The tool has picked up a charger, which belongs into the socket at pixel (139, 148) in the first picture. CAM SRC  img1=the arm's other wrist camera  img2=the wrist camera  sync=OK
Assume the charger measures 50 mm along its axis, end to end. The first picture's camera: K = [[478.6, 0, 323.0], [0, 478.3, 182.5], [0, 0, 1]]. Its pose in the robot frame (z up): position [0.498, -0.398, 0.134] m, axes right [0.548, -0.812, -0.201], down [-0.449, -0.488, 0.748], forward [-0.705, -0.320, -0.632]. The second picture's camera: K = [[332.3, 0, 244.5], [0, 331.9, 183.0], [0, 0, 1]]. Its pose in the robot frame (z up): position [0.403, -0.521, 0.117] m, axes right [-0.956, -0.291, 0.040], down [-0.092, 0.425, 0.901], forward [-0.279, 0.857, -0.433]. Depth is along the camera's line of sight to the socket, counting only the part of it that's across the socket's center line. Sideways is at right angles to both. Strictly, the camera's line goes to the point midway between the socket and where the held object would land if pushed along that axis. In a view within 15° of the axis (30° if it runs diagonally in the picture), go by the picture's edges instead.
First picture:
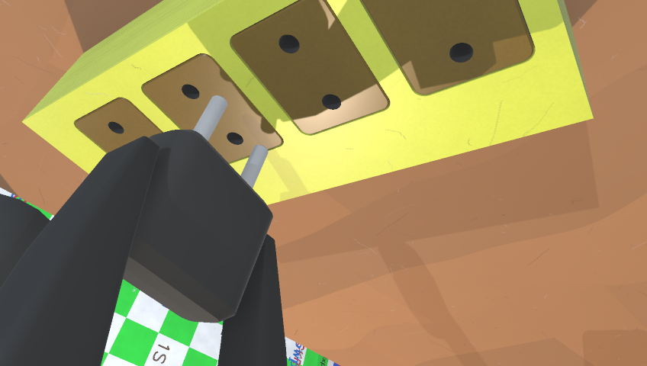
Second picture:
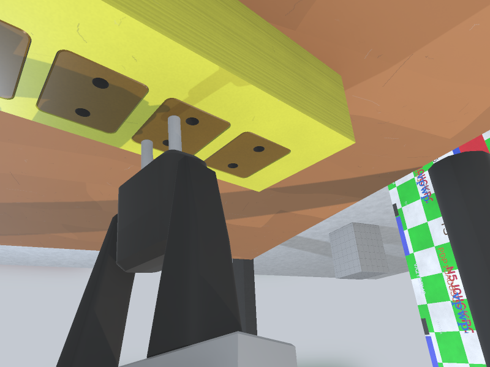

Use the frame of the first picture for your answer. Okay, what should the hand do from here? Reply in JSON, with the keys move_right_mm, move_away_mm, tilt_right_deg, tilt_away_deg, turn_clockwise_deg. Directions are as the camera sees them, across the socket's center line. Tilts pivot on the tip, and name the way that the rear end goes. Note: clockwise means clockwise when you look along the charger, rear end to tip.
{"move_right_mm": -22.4, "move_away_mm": 38.9, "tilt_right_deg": 1, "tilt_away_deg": -5, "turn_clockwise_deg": -4}
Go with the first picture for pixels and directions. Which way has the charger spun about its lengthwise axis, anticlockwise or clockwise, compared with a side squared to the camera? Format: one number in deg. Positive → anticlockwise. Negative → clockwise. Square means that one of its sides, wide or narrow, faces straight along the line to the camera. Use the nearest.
-35
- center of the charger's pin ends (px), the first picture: (241, 125)
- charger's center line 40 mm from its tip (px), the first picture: (178, 252)
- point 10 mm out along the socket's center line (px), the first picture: (124, 170)
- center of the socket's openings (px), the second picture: (245, 157)
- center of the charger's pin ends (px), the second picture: (159, 130)
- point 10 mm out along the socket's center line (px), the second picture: (246, 176)
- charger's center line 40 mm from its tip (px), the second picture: (162, 233)
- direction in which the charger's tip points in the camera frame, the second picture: [-0.12, -0.91, 0.40]
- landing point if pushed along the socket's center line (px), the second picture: (160, 119)
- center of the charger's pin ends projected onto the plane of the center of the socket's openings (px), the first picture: (247, 113)
